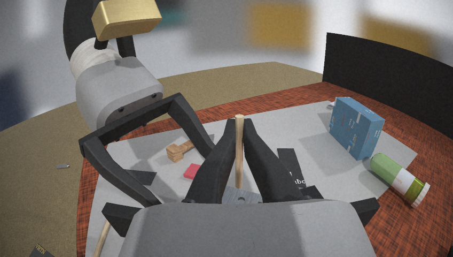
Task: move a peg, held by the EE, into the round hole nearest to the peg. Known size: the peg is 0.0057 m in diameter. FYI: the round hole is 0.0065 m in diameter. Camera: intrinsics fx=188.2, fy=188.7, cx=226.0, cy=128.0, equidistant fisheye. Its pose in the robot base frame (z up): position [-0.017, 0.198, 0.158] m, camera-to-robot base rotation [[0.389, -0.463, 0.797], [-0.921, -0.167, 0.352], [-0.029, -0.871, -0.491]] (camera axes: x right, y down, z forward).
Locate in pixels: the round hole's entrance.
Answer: (241, 199)
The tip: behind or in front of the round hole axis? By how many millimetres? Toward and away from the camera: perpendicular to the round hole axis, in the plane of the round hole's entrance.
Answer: In front, 0.6 mm
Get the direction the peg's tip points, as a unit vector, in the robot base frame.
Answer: [0.00, 0.00, -1.00]
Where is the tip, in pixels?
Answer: (238, 186)
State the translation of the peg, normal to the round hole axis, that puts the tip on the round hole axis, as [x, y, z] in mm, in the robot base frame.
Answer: [1.4, -2.3, 0.0]
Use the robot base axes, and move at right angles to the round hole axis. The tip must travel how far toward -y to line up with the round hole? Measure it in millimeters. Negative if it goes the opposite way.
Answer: 2.3
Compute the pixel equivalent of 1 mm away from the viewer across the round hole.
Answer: 0.8
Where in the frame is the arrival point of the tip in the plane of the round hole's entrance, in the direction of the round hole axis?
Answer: (238, 200)
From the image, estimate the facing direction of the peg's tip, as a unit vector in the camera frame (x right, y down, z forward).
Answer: [0.03, 0.87, 0.49]
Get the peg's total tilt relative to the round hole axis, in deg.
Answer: 0°
